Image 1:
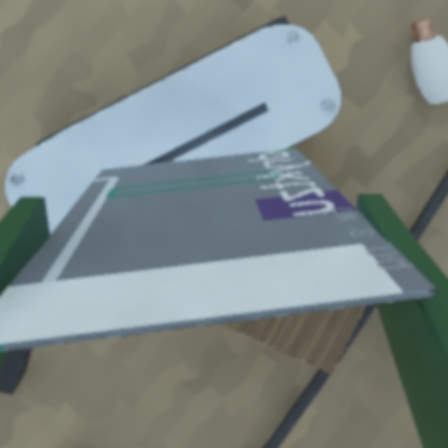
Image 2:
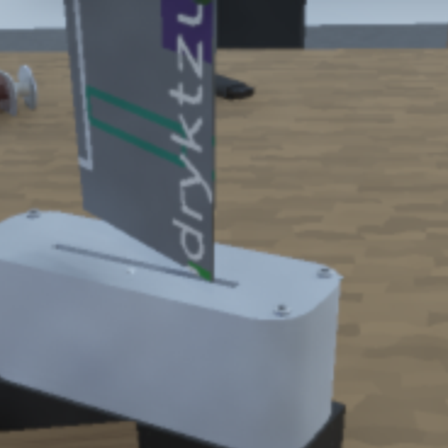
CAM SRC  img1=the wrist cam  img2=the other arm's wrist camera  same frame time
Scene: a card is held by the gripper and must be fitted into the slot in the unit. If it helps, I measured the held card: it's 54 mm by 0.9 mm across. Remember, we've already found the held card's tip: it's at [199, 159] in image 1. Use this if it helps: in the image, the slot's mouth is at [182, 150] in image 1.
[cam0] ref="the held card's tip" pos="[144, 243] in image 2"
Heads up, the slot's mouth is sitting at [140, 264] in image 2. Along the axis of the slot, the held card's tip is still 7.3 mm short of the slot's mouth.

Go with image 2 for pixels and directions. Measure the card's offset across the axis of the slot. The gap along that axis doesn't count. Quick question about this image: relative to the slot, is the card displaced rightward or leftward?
It's displaced rightward.
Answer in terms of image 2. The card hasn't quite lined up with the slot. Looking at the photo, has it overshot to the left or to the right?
It has overshot to the right.
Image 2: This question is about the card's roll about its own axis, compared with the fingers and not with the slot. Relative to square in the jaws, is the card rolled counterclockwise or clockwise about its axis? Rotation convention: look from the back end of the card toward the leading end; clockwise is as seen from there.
counterclockwise
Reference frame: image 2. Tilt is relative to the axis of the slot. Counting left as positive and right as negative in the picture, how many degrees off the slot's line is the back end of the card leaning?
-1.9°
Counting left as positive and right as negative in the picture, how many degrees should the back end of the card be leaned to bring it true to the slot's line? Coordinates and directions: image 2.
1.9°
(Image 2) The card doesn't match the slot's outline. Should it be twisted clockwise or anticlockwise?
anticlockwise
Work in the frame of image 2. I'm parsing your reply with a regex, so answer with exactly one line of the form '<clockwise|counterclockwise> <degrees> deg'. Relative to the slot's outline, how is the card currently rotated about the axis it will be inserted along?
clockwise 21.5 deg
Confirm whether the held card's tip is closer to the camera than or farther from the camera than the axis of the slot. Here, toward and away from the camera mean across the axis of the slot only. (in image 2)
closer
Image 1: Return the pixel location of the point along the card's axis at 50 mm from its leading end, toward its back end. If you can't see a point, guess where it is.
[201, 218]
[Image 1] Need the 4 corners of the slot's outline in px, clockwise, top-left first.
[94, 189], [264, 101], [269, 110], [99, 198]
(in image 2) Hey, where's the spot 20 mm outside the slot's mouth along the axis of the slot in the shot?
[133, 182]
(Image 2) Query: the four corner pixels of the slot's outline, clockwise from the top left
[49, 247], [56, 243], [240, 283], [234, 288]
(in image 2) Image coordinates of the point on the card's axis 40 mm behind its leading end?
[135, 57]
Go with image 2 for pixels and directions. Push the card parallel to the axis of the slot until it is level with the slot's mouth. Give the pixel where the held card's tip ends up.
[146, 272]
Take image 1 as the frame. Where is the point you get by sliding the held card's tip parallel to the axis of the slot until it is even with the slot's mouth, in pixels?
[200, 154]
